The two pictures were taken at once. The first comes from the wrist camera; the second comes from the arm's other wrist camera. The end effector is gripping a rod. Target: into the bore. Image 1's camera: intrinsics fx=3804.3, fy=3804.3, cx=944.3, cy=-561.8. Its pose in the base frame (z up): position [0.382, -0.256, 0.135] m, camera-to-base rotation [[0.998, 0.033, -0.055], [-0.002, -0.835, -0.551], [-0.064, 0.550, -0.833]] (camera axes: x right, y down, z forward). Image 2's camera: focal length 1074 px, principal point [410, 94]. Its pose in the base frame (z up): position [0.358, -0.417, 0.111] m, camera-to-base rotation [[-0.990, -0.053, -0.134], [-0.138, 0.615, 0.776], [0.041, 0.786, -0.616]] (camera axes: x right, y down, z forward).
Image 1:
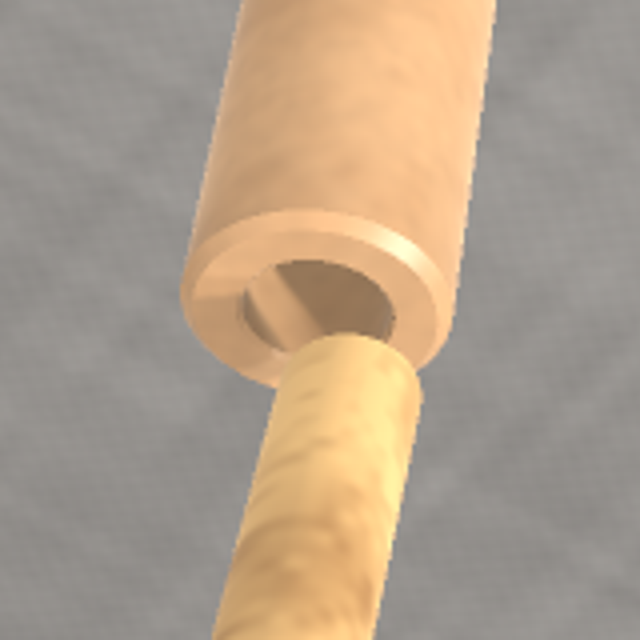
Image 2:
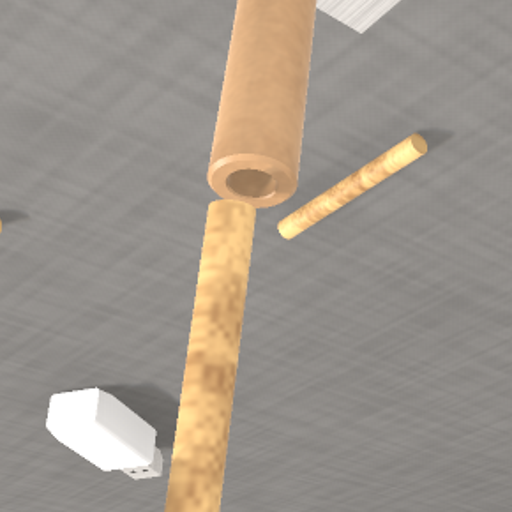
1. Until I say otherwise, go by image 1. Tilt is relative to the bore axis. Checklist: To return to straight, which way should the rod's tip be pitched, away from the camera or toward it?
The tip should be pitched 13° toward the camera.
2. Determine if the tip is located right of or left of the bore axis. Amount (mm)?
Right, 1.3 mm
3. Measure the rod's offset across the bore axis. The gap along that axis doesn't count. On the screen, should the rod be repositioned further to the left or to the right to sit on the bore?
It should be repositioned further to the left.
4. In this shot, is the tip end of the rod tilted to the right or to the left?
It's tilted to the right.
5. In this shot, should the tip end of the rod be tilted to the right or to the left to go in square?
It should be tilted to the left.
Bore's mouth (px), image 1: [315, 314]
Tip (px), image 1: [350, 393]
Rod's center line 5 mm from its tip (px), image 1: [323, 507]
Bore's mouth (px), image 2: [251, 184]
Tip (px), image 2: [232, 208]
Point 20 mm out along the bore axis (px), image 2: [221, 401]
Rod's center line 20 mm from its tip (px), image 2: [199, 452]
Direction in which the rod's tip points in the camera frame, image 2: [0.05, -0.88, 0.47]
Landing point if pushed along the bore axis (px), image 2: [236, 182]
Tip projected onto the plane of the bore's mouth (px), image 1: [362, 317]
